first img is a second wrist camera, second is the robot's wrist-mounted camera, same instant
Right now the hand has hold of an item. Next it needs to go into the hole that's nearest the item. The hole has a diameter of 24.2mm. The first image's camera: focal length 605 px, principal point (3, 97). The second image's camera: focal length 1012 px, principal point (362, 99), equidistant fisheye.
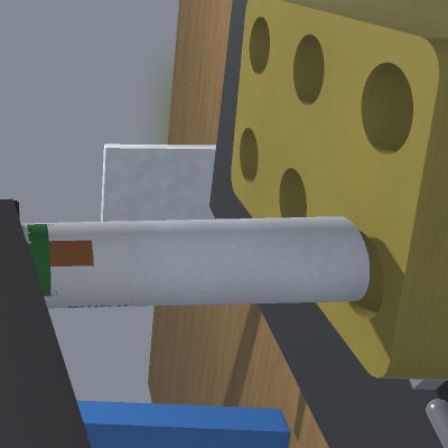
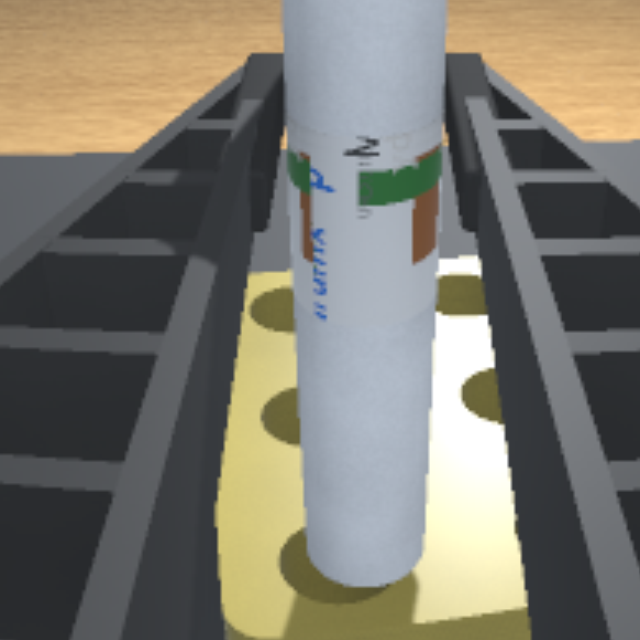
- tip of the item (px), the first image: (348, 258)
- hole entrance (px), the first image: (359, 273)
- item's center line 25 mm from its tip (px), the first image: (259, 260)
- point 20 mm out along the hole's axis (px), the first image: (286, 271)
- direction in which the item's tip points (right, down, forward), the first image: [1.00, -0.02, -0.01]
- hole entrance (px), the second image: (339, 560)
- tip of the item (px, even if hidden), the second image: (365, 545)
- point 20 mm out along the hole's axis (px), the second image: (338, 486)
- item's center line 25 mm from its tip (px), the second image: (365, 456)
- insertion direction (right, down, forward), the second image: [0.00, 0.94, 0.34]
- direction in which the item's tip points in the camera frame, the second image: [0.00, 0.91, 0.41]
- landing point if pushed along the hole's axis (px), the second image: (365, 559)
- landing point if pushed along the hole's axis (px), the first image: (363, 258)
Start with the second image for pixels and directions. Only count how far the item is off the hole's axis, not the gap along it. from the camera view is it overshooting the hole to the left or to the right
to the right
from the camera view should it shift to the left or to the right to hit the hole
to the left
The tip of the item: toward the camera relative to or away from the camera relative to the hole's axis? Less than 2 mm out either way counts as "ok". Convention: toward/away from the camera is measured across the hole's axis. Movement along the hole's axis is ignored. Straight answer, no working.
ok
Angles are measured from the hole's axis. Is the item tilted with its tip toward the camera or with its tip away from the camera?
It's tilted 4° with its tip away from the camera.
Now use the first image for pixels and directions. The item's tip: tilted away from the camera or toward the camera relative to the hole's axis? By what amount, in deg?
3 degrees away
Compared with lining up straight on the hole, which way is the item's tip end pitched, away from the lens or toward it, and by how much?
Away from the lens, 3°
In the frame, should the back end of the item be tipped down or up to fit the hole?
up
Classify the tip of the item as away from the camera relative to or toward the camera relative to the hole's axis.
toward
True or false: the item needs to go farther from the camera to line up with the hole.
True
